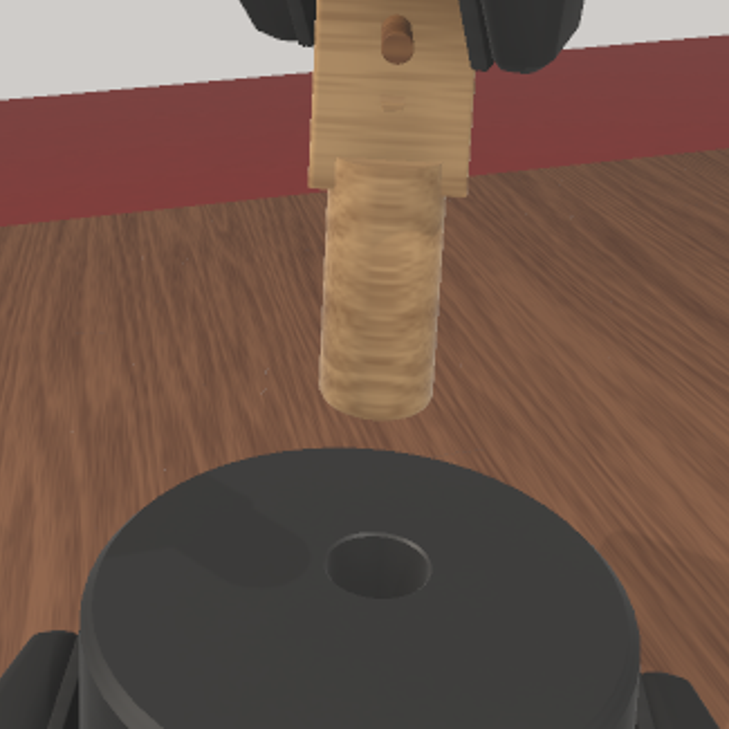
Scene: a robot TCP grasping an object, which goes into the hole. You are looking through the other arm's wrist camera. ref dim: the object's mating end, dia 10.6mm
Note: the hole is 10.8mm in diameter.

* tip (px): (375, 392)
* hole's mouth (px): (377, 563)
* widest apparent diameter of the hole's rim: 103 px
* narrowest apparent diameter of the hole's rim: 62 px
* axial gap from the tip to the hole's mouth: 0.0242 m
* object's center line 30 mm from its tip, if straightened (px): (387, 76)
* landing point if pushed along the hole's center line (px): (366, 625)
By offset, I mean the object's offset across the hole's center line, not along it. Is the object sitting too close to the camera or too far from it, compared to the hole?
Too close
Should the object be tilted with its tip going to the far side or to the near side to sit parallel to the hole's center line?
near side
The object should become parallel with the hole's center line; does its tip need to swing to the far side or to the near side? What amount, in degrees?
near side, 1.9°
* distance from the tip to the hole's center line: 0.0099 m
